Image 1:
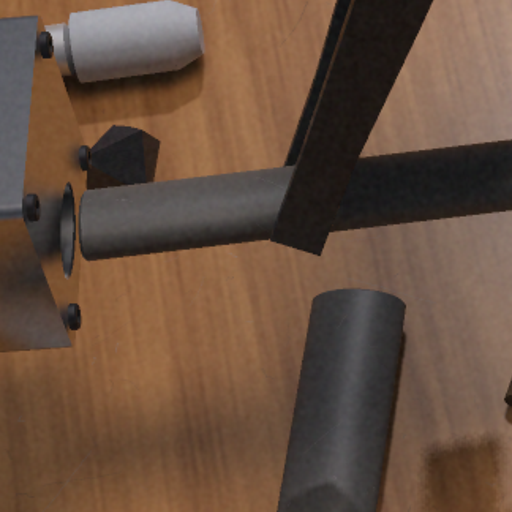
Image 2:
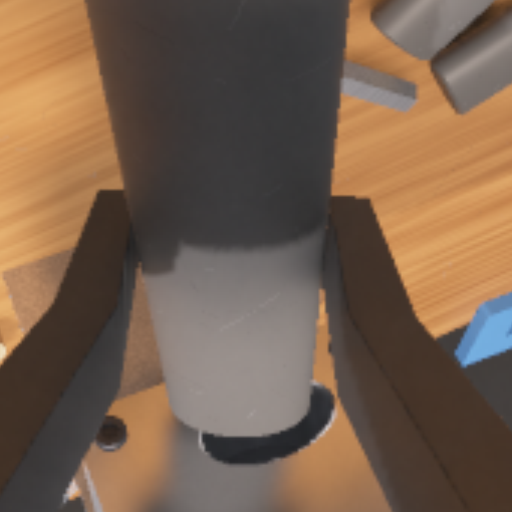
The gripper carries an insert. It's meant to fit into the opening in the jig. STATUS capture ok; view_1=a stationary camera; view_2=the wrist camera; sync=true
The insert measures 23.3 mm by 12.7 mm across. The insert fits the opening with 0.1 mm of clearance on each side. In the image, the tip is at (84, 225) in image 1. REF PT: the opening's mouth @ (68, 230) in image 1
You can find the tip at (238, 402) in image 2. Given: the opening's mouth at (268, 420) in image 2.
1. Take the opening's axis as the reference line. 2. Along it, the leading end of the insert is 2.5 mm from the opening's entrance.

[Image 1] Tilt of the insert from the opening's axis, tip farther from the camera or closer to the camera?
Closer
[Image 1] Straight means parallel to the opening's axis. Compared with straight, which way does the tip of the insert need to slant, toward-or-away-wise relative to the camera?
Away from the camera
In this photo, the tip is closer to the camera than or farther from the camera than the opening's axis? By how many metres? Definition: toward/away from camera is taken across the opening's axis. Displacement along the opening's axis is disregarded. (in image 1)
Farther, 0.0053 m
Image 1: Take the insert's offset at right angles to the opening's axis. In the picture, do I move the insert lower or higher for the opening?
Move it lower in the picture.
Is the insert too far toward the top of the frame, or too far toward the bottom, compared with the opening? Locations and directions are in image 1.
Too far toward the top
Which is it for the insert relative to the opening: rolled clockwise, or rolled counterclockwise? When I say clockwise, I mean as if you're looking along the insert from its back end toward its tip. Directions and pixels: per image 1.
Clockwise
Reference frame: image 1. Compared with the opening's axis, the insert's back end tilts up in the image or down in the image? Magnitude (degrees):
Up, 2°
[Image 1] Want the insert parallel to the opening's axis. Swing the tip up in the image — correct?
Yes
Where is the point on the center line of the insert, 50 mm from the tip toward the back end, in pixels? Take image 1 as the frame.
(309, 199)
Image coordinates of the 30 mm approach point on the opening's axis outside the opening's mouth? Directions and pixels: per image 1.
(204, 219)
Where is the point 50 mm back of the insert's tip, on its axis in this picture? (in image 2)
(229, 242)
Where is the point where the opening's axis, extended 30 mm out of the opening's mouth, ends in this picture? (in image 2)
(282, 337)
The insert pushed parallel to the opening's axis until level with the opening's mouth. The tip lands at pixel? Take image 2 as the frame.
(238, 408)
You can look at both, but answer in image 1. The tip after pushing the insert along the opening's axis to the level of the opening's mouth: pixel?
(72, 226)
